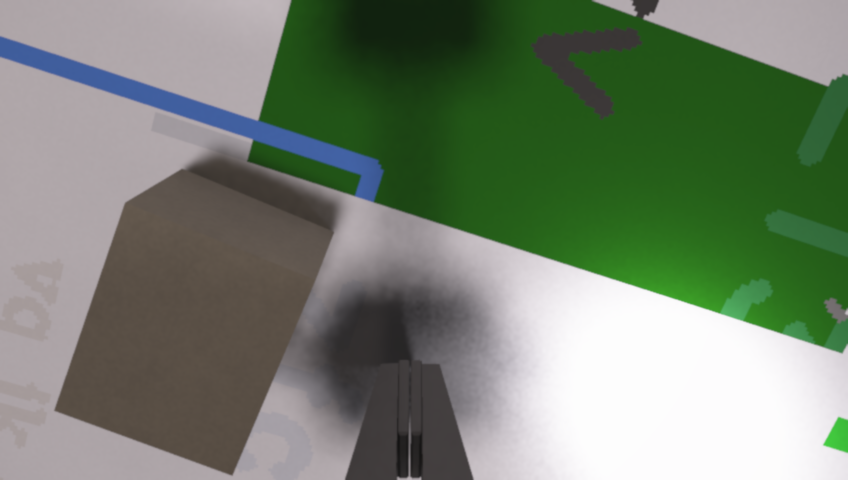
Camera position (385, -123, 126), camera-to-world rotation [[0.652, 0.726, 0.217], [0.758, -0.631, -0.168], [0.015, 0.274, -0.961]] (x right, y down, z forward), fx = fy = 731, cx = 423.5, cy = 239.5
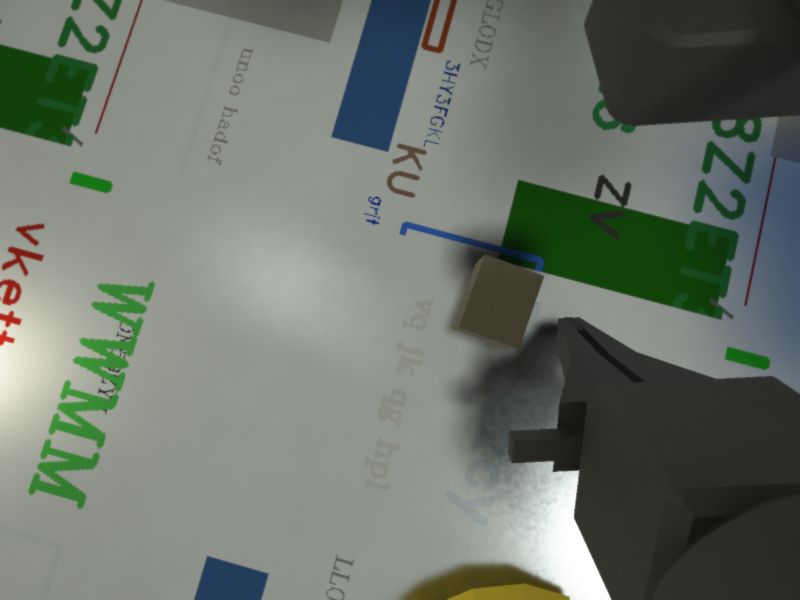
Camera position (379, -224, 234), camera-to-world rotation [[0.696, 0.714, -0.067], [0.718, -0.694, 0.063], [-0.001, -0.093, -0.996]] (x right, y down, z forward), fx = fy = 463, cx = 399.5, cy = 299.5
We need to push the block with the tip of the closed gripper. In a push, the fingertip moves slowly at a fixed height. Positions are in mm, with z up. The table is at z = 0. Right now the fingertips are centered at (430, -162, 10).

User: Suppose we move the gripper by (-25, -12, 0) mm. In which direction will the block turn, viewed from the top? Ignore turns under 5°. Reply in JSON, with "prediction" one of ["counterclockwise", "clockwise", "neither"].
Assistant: {"prediction": "neither"}

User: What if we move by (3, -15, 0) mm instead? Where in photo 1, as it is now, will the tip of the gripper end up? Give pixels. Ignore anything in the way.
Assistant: (357, 443)

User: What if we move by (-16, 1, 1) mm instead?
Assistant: (351, 320)
